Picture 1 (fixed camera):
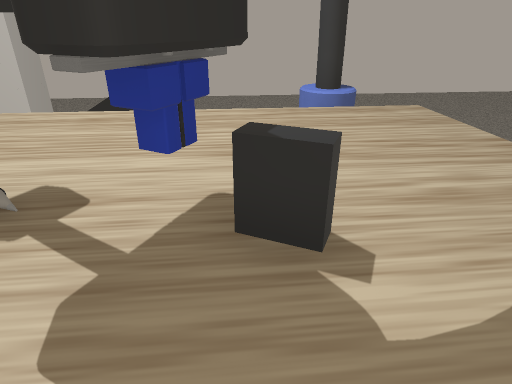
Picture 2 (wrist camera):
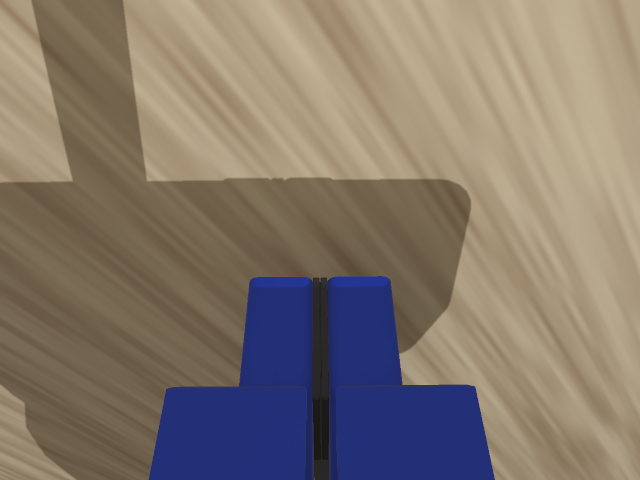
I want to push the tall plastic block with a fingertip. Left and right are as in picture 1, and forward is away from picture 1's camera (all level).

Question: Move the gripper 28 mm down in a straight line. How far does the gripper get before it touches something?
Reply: All the way
